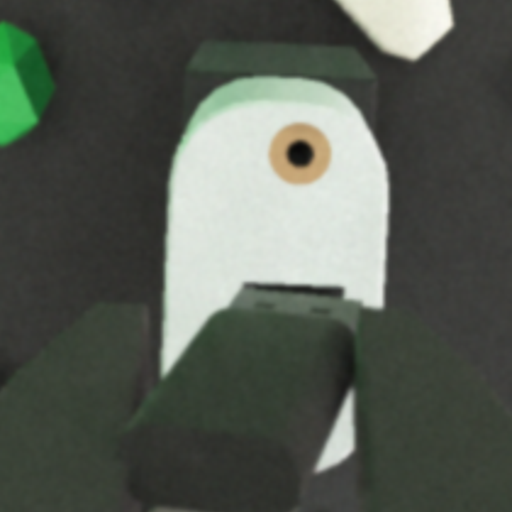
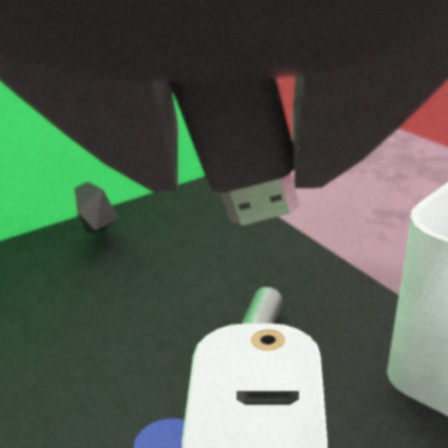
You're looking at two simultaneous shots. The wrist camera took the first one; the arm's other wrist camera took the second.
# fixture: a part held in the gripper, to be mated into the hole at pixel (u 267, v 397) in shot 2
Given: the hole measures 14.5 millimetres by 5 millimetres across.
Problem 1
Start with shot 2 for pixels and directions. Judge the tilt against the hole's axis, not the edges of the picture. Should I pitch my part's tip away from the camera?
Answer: No.
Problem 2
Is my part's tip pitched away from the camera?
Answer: Yes.
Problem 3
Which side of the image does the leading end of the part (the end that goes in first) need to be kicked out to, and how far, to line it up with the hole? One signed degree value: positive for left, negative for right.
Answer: 14°
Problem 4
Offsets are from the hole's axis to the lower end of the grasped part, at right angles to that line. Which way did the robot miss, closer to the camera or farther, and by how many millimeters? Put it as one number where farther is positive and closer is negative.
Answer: +9.9 mm
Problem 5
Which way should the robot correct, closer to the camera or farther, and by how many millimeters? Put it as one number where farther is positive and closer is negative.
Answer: -9.9 mm
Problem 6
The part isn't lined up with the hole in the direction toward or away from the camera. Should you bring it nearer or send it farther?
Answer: Nearer
